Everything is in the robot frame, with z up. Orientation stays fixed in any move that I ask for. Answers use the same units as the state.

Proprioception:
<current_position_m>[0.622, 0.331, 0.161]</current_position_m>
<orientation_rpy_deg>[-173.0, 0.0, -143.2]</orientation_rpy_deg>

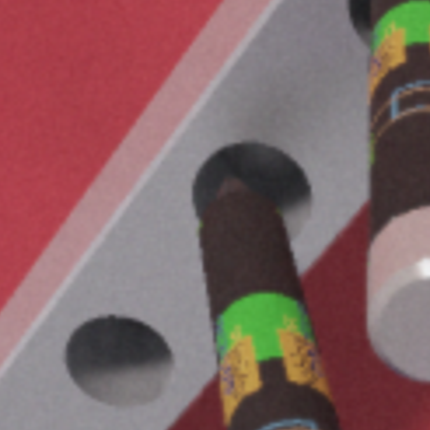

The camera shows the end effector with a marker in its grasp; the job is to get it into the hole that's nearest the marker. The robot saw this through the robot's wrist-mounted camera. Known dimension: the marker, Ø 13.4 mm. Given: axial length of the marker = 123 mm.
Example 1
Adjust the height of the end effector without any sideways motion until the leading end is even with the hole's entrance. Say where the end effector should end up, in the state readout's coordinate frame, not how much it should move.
[0.622, 0.331, 0.161]
